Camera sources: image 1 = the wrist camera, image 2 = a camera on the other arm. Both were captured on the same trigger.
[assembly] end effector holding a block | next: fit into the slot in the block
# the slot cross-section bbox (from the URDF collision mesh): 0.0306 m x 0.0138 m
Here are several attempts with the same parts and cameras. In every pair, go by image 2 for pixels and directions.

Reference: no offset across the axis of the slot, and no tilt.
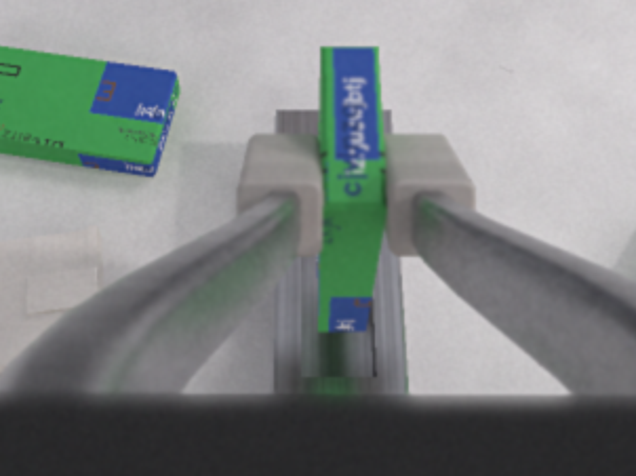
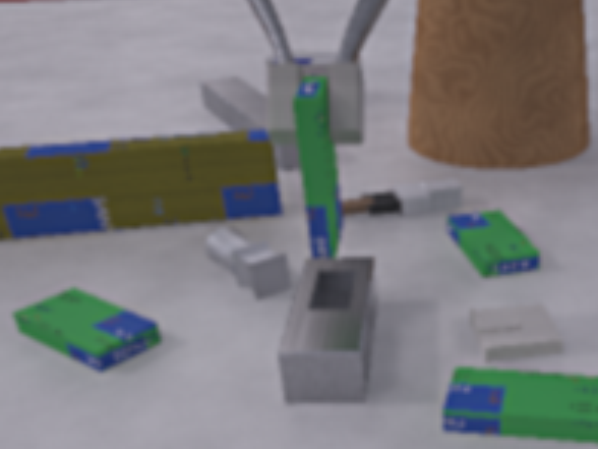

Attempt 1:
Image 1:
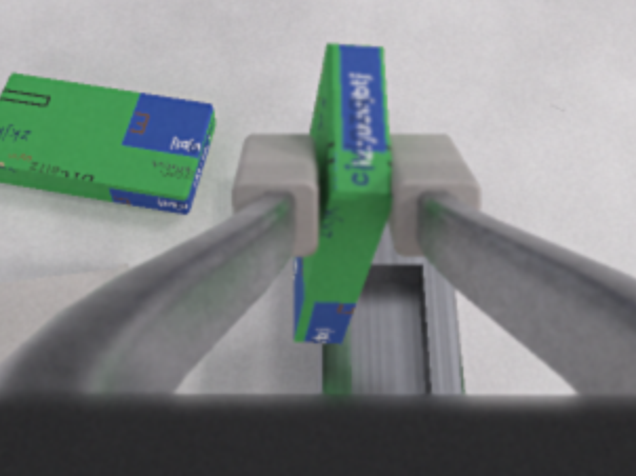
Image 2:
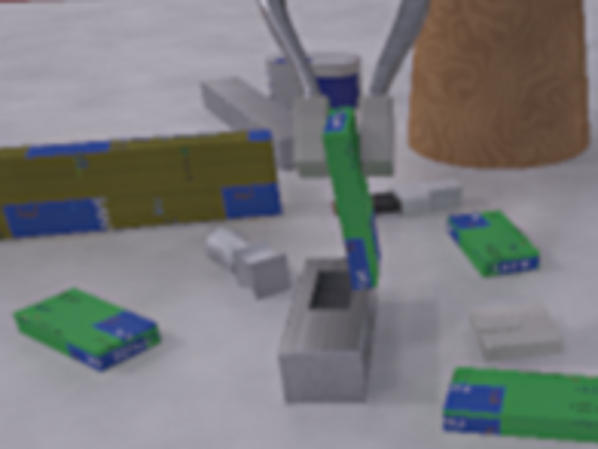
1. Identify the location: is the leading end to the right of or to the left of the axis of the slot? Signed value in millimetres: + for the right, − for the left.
12.1
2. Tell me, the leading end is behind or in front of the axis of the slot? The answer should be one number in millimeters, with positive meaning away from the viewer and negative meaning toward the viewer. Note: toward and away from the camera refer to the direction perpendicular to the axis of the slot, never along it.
-9.8
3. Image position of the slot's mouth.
(333, 289)

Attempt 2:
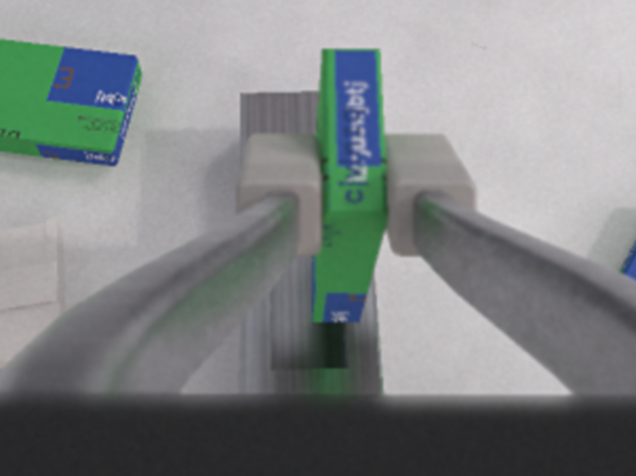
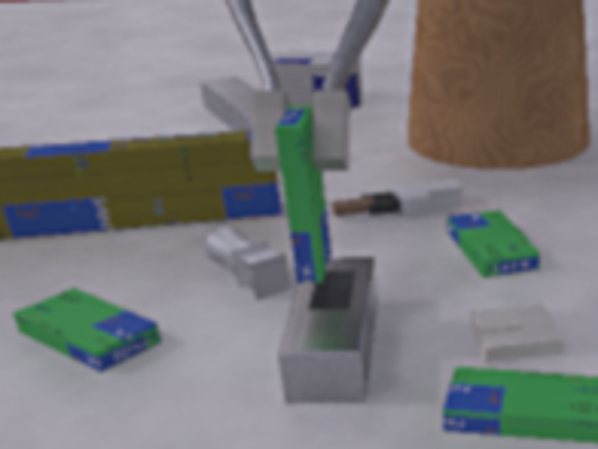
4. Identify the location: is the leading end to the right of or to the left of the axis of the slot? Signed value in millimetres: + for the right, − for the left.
-5.2
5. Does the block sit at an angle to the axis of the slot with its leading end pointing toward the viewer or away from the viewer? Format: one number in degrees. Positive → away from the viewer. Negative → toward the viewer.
-2
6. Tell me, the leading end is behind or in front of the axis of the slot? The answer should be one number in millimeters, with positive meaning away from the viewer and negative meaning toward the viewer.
-1.7
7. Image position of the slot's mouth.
(333, 289)

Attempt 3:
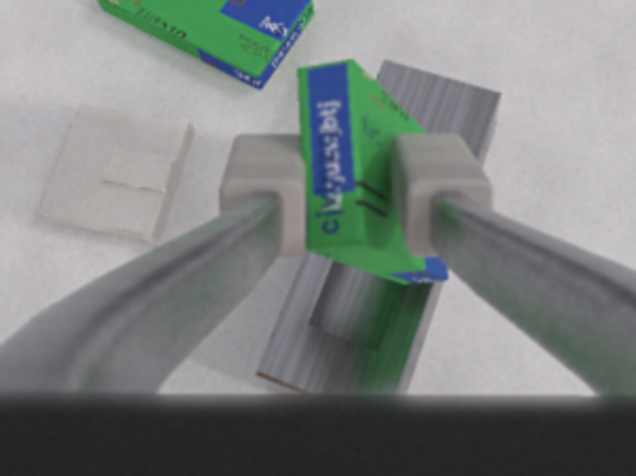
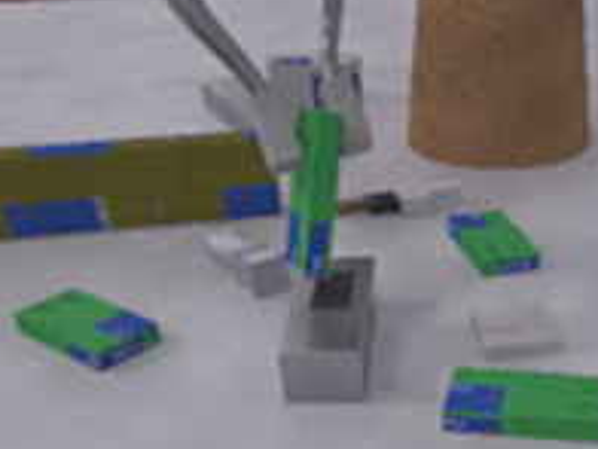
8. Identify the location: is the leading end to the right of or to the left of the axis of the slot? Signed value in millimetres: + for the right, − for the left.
-8.1
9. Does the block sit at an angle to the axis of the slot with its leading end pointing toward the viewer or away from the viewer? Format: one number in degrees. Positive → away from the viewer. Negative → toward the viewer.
-13
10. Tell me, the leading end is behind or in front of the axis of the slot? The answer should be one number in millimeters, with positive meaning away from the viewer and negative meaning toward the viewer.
-7.2
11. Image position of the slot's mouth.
(333, 289)
